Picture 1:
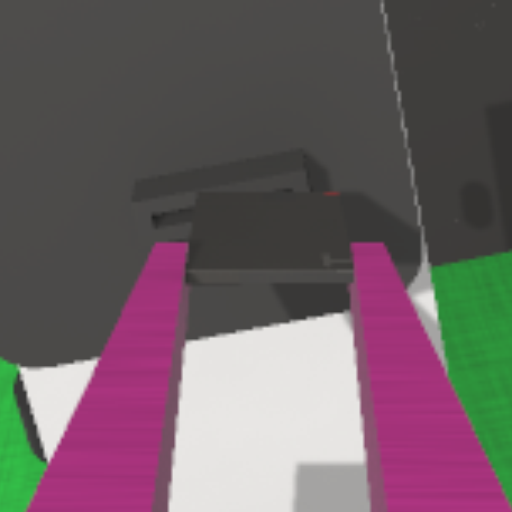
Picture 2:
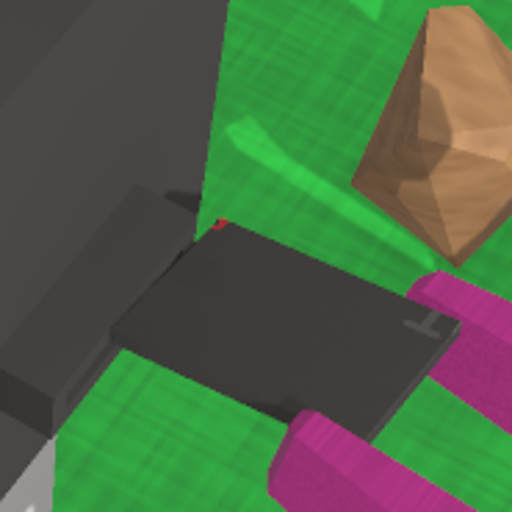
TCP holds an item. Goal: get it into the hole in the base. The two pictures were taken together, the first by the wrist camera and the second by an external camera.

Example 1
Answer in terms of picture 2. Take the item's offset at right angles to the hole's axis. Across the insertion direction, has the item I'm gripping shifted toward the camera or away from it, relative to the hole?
It has shifted away from the camera.

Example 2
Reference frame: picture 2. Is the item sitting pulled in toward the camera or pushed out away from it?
Pushed out away from the camera, 3.7 mm.

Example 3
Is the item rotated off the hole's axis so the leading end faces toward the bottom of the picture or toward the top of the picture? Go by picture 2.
down

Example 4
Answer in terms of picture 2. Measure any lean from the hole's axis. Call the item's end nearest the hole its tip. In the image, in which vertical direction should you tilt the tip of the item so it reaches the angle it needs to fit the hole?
Up

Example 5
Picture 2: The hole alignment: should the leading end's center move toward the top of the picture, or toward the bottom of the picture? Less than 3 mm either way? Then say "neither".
down

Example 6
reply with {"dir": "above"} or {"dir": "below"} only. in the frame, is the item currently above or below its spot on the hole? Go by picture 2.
{"dir": "above"}

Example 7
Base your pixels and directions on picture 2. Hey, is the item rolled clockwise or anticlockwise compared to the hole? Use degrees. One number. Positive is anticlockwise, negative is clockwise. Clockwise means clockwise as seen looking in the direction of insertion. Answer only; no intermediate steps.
-11.2

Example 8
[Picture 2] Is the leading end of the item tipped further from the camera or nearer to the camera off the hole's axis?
further

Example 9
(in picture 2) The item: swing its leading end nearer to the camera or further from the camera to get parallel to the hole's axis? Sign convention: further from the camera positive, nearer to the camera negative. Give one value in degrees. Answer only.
-5.5
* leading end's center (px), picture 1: (267, 197)
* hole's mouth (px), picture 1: (222, 208)
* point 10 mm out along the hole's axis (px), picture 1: (222, 237)
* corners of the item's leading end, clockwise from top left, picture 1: (197, 191), (338, 190), (337, 202), (197, 203)
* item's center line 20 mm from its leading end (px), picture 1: (268, 243)
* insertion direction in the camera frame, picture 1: [-0.03, -0.27, 0.96]
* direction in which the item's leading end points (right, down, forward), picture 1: [-0.01, -0.16, 0.99]
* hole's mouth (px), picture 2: (125, 326)
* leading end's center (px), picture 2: (165, 277)
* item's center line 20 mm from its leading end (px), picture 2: (317, 346)
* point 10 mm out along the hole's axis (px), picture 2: (199, 368)
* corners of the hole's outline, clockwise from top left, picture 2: (183, 247), (181, 262), (66, 408), (67, 394)
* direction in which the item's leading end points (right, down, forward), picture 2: [-0.82, -0.43, 0.37]
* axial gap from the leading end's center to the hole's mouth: 0.4 mm
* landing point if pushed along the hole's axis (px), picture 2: (162, 276)
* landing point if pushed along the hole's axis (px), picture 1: (267, 196)

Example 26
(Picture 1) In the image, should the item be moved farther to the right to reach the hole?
No

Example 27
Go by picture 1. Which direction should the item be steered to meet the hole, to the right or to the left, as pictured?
It should be steered to the left.
